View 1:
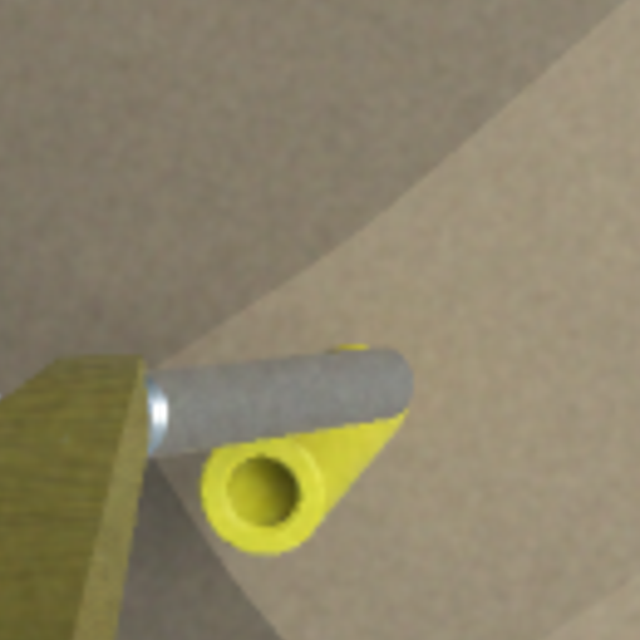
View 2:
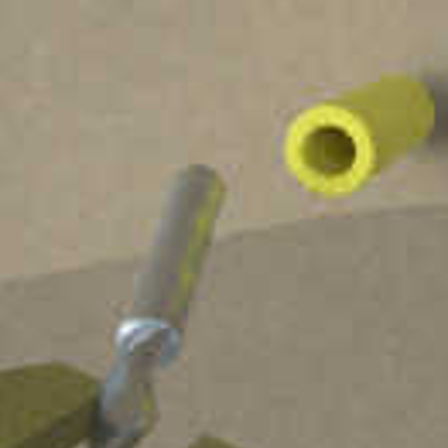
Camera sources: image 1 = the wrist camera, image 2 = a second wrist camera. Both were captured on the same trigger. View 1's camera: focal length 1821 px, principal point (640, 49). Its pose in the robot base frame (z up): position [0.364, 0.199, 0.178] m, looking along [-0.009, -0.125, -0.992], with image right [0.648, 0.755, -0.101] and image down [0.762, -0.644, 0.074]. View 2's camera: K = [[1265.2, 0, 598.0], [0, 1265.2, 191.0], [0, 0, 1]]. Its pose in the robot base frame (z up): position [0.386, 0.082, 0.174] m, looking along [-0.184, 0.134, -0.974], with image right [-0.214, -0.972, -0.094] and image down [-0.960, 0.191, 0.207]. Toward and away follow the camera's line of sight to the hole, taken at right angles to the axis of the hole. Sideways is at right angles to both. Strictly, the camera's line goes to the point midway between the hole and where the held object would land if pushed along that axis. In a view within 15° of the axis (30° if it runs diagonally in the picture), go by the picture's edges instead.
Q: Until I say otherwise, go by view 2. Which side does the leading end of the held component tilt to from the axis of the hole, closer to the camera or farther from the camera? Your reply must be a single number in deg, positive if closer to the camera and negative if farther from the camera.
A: -3
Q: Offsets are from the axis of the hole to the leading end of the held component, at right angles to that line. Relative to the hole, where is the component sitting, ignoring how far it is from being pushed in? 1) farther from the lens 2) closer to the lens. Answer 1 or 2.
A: 1
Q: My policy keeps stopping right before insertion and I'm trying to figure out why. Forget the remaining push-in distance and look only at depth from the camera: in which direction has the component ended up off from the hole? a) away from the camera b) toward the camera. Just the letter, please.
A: a
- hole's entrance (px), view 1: (260, 493)
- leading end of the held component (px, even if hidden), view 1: (386, 382)
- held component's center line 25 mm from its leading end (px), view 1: (193, 408)
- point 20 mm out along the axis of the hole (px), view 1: (176, 579)
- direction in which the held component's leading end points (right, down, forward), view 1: [0.41, 0.10, 0.90]
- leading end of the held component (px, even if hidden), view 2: (199, 184)
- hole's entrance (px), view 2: (329, 152)
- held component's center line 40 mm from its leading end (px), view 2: (130, 399)
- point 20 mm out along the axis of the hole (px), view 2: (270, 187)
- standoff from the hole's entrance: 2.2 mm
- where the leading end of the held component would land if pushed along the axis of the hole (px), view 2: (207, 180)
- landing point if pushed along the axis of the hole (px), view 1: (393, 376)
